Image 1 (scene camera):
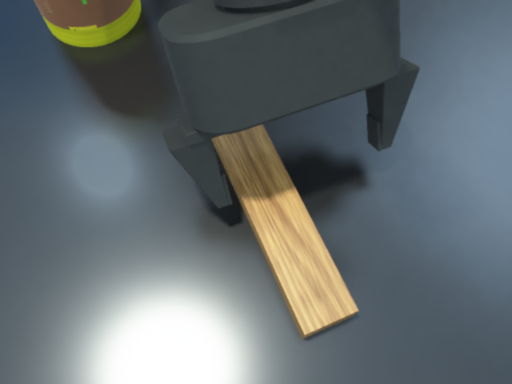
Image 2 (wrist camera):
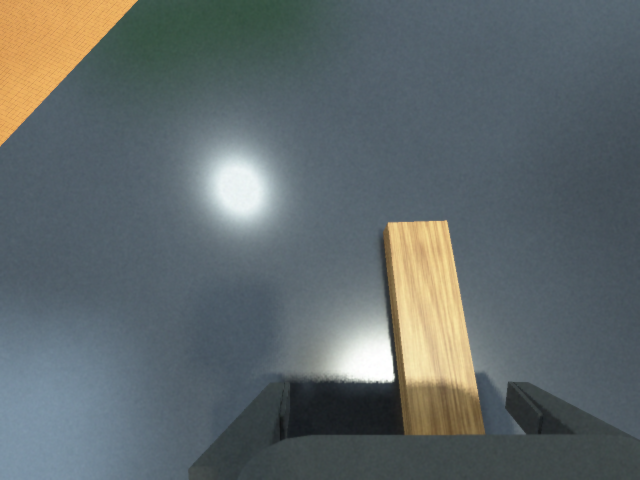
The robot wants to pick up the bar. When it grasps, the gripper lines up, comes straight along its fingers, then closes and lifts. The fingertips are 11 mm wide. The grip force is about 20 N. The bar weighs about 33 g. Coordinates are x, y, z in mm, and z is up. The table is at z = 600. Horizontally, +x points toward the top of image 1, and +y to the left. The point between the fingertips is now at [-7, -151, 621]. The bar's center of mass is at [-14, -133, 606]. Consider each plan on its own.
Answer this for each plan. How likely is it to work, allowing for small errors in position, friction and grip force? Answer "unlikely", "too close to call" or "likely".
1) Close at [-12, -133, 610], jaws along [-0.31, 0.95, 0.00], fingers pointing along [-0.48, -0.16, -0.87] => likely
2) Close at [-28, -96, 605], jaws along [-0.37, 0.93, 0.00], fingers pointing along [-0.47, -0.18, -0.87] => unlikely
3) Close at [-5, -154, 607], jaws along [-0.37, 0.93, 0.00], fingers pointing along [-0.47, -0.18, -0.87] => likely
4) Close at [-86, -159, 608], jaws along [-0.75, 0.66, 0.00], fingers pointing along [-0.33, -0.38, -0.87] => too close to call
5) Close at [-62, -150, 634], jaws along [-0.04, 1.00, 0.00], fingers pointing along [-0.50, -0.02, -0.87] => unlikely
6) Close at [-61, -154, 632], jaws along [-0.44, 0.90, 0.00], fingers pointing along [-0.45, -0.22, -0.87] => unlikely
